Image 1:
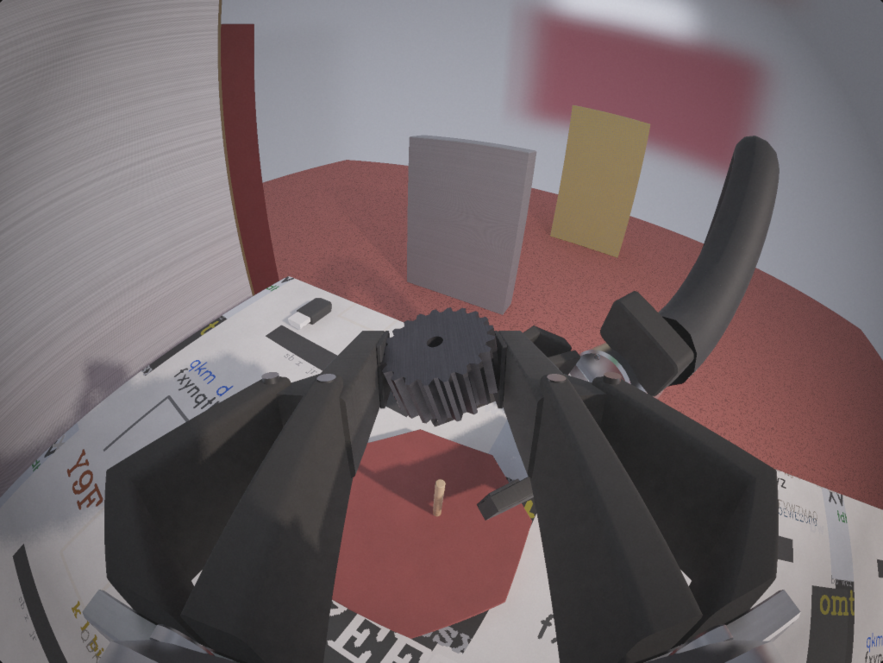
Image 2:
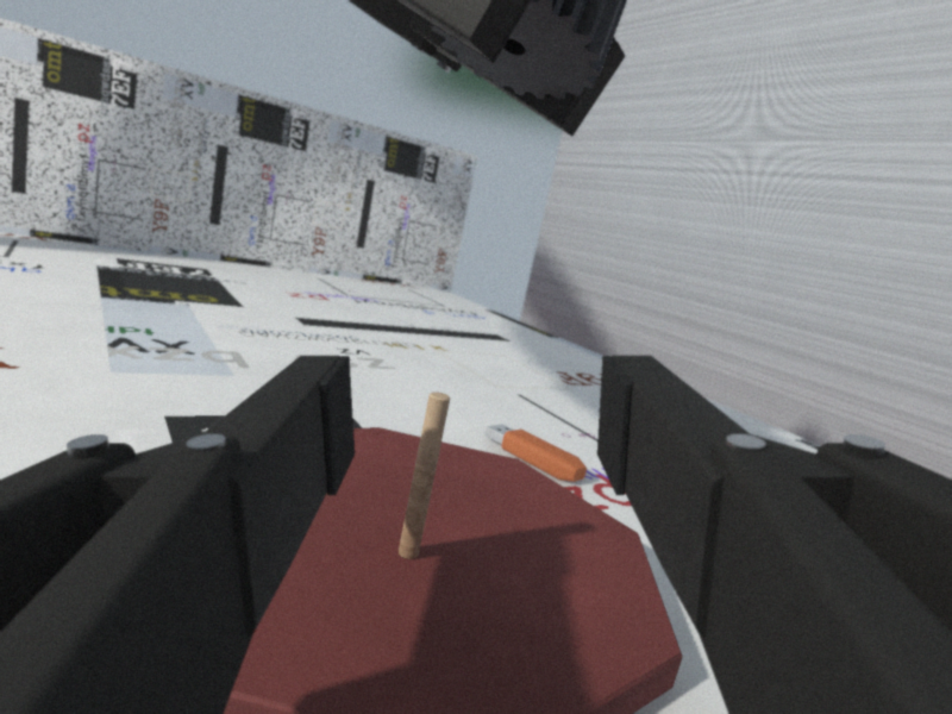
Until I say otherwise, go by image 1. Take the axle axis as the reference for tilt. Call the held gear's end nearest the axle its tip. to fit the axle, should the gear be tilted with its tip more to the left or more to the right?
left

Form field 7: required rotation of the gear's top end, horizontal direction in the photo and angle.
Right, 16.9°

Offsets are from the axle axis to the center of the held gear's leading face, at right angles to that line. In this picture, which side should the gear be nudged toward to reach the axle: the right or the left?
It should be nudged toward the right.

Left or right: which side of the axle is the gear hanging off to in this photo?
left
